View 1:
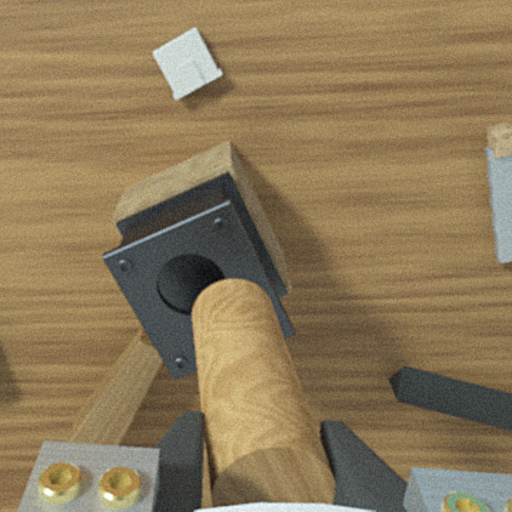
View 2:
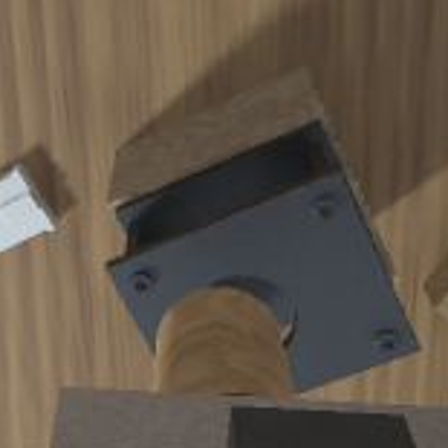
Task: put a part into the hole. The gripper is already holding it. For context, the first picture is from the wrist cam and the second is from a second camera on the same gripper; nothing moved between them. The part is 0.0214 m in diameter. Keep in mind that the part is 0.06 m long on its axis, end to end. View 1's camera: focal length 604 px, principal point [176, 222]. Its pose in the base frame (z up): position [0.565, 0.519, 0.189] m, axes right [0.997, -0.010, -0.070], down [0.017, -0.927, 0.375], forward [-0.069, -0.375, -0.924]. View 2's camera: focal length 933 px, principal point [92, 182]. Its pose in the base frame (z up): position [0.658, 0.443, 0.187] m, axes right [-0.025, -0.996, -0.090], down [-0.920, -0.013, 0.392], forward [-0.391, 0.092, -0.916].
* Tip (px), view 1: [232, 315]
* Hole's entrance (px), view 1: [191, 285]
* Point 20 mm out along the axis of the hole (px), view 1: [187, 319]
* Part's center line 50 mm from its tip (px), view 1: [264, 453]
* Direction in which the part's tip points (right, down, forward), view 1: [-0.03, -0.37, 0.93]
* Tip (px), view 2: [218, 344]
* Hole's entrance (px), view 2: [242, 322]
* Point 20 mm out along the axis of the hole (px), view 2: [248, 380]
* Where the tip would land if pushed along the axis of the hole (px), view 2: [214, 268]
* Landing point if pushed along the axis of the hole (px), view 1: [231, 268]

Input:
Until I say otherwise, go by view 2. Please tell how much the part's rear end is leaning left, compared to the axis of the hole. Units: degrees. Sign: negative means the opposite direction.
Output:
-0.5

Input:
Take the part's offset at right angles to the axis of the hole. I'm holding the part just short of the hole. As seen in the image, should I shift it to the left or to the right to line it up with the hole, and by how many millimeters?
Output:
To the right, 5 mm

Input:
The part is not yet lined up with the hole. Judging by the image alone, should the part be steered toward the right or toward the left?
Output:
Toward the right

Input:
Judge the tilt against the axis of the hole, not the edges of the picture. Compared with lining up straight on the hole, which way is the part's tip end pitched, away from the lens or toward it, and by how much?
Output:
Away from the lens, 5.7°

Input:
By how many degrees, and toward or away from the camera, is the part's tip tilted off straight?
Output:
5.7 degrees, away from the camera.

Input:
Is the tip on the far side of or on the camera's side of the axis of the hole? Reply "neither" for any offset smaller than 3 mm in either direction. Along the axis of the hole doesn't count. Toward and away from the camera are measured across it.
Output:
Camera's side

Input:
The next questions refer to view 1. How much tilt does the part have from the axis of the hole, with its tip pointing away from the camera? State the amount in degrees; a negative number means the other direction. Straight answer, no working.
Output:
0.2
